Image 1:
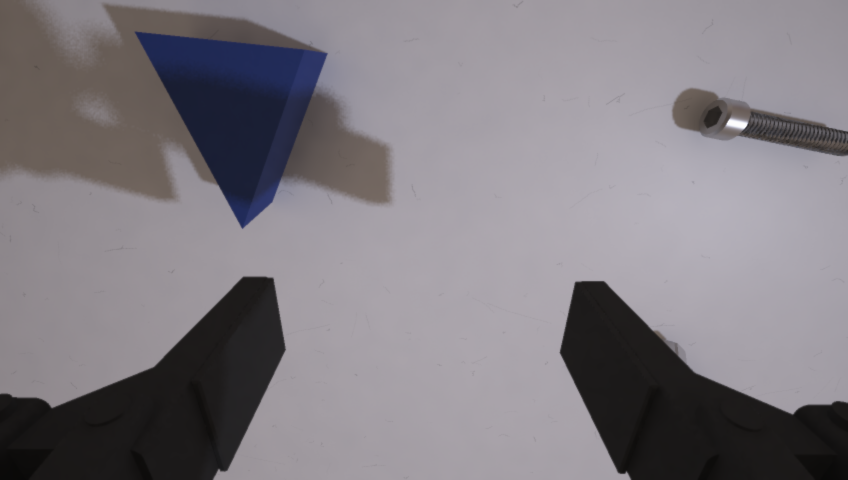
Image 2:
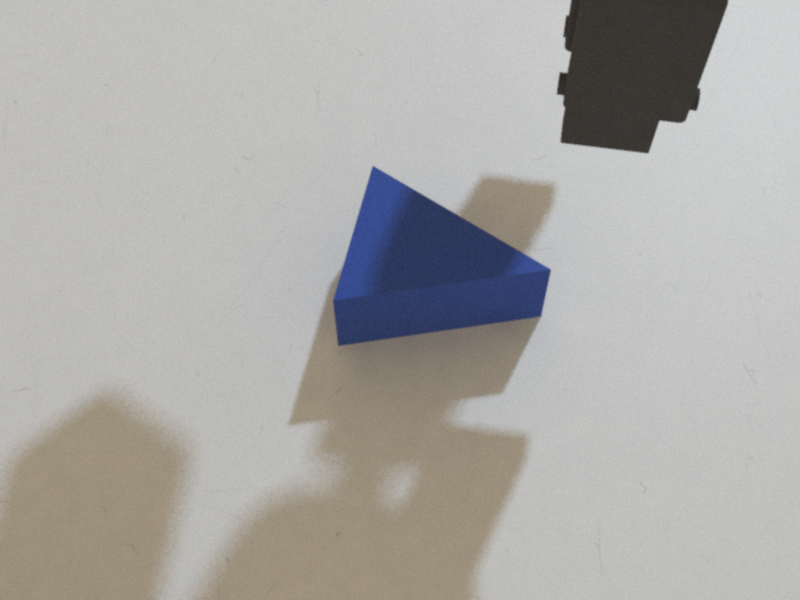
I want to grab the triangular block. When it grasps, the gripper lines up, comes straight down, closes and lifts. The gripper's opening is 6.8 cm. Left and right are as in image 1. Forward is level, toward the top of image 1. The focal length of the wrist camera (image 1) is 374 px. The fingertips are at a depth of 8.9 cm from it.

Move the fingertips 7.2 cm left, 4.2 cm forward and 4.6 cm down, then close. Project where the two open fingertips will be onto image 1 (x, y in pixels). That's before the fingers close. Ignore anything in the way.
(69, 106) and (297, 111)

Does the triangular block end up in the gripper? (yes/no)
no
